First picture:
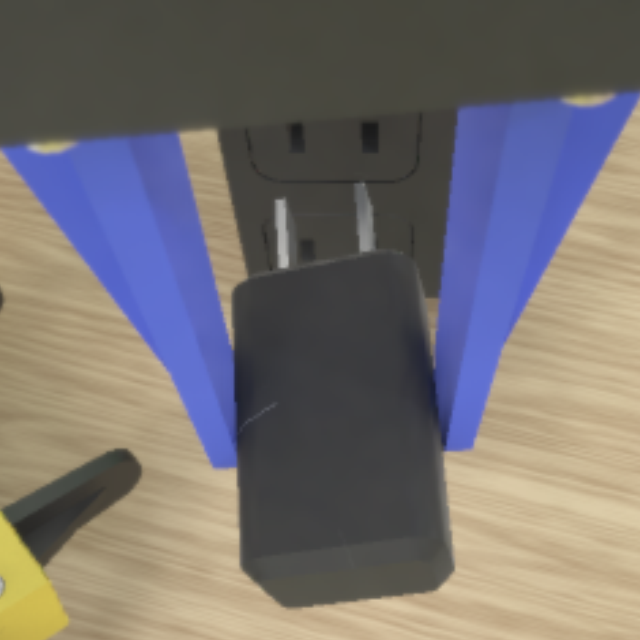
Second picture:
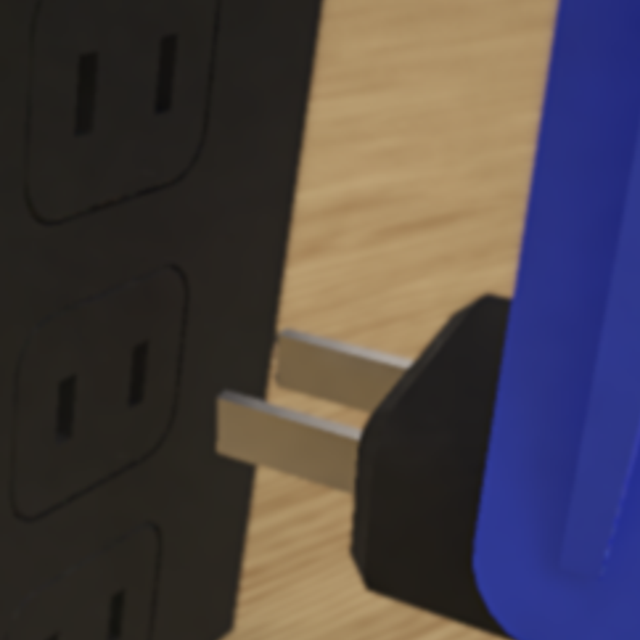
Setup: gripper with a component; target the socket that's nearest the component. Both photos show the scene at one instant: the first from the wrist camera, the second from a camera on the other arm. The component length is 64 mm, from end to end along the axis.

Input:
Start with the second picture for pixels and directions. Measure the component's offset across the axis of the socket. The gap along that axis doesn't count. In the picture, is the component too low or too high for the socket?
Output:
It's too high in the picture.

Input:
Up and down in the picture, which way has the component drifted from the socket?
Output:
Up

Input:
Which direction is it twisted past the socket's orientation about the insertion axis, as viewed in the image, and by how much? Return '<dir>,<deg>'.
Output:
counterclockwise,11

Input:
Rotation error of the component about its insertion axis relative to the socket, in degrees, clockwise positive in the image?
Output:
-11

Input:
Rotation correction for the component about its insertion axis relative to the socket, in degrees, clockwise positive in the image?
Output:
+11

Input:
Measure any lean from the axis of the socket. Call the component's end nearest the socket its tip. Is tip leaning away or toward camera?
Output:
toward

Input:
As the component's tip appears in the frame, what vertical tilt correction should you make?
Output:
Tip tilted up

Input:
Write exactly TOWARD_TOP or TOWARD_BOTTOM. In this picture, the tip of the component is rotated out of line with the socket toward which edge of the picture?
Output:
TOWARD_BOTTOM

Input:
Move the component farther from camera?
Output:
Yes

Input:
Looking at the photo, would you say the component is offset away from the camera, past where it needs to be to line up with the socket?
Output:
No

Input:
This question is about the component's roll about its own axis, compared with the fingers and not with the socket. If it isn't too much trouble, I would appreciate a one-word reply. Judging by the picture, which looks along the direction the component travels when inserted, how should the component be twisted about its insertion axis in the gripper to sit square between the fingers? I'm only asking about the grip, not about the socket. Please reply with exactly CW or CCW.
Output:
CW

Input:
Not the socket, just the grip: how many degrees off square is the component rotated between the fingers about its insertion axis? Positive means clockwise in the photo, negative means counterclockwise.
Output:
-11°

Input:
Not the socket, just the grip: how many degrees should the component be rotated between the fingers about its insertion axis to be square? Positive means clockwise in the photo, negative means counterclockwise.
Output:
11°
